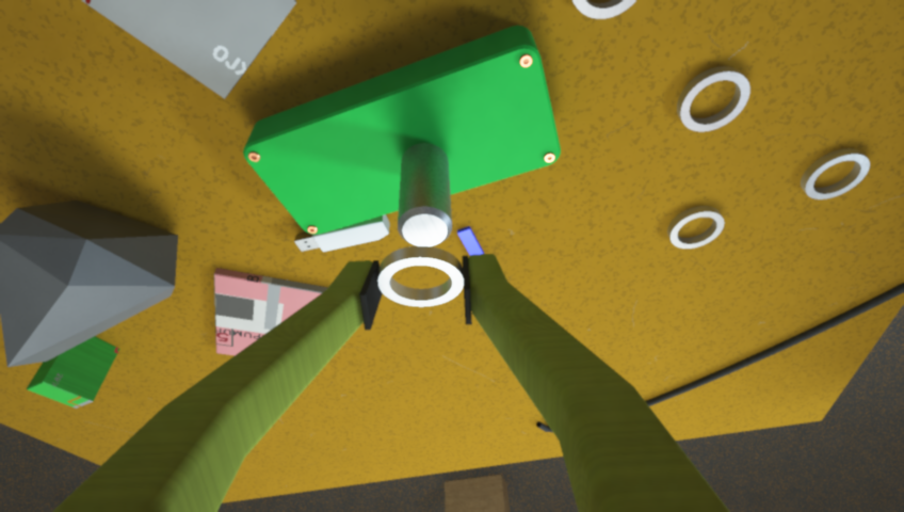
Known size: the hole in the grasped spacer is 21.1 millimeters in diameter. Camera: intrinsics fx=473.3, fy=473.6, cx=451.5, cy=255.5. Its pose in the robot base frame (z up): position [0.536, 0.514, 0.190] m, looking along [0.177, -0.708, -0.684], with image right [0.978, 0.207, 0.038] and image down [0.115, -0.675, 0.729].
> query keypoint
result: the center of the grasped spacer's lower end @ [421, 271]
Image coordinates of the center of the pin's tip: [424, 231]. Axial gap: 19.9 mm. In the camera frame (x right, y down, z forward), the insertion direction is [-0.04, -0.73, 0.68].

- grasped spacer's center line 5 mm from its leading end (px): [421, 283]
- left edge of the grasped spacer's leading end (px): [379, 271]
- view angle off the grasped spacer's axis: 54°
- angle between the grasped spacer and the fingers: 31°
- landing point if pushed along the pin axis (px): [421, 230]
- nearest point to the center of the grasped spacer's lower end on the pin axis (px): [424, 271]
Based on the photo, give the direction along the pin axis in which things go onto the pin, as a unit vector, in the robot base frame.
[0.00, 0.00, -1.00]
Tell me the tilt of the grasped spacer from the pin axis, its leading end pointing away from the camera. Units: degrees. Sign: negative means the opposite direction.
-5
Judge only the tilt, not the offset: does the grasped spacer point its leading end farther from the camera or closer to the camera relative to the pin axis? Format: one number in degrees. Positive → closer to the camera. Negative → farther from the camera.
5
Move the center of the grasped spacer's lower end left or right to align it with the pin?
right
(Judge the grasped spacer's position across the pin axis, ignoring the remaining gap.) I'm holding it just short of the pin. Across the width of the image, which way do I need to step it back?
To the right.
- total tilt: 5°
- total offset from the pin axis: 1.2 mm
